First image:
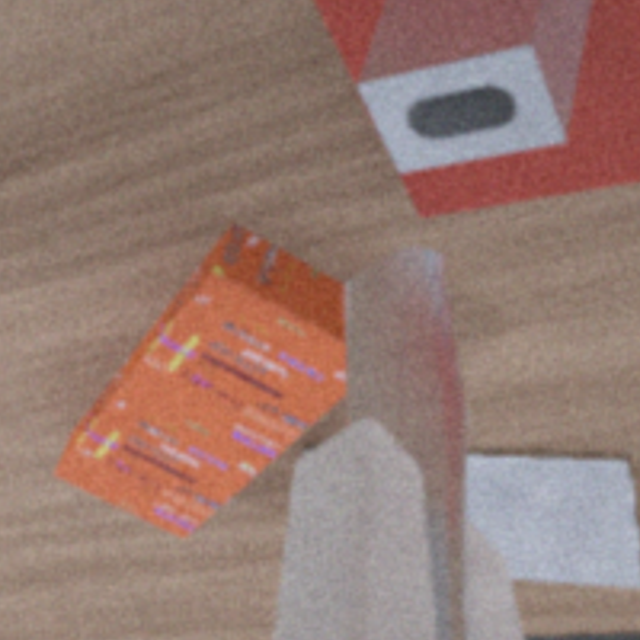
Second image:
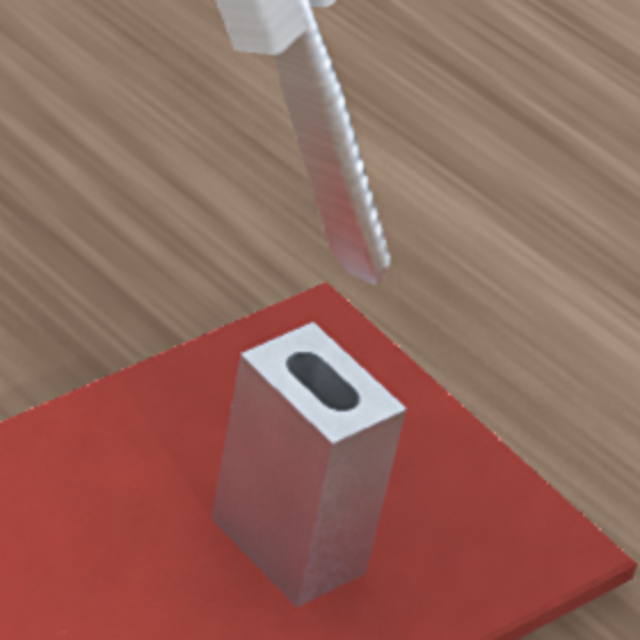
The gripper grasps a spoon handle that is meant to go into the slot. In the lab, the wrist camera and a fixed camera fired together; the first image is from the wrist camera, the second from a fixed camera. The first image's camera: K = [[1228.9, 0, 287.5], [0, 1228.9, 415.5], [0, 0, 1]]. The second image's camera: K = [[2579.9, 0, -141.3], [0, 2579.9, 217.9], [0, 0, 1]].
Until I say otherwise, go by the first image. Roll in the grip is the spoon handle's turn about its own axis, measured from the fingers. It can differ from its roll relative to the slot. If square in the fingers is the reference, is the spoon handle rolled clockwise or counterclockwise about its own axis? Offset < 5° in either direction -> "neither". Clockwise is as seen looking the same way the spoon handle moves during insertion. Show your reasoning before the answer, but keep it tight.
Across its leading end, its midline runs from (364, 274) to (421, 252)
Square in the fingers, that would run from (368, 280) to (417, 246)
So it's rolled about 15° clockwise
Answer: Clockwise
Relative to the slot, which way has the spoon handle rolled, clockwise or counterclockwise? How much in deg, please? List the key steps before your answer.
Across its leading end, its midline runs from (364, 274) to (421, 252)
Matched to the slot, that would run from (364, 274) to (421, 253)
So it's rolled about 2° counterclockwise
Answer: 2° counterclockwise
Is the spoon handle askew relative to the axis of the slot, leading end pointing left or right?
Left
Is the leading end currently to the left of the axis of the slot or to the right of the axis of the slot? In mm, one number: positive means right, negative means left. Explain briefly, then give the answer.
Leading end at (392, 263), slot at (460, 113)
Gap along the axis ≈ 27.6 mm
Pushed straight in, it lands at (433, 120)
Its miss has a component of 24.9 px left
Scale that way ≈ 7.3 px/mm
Offset = 24.9 / 7.3 = 3.4 mm
Answer: -3.4
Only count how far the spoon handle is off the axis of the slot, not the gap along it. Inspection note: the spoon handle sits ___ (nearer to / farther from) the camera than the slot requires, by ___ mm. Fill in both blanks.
Farther from, 2.5 mm
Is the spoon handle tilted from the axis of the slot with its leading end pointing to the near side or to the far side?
Far side
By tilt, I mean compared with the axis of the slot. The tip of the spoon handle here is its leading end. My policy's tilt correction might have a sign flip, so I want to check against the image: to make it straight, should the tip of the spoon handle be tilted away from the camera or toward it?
The tip should be tilted toward the camera.
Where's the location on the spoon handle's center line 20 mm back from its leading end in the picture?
(399, 344)
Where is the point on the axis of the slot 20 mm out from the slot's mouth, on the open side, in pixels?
(434, 214)
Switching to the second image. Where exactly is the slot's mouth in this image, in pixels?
(322, 381)
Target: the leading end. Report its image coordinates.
(366, 274)
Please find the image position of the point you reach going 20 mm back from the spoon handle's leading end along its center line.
(336, 173)
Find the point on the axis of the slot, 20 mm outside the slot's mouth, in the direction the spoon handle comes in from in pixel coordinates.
(341, 294)
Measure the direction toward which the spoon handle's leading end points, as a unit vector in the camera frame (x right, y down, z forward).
[0.33, 0.81, 0.48]
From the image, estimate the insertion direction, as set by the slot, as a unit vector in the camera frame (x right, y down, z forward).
[-0.03, 0.76, 0.65]
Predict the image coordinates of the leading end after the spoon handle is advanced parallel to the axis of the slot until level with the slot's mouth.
(339, 395)
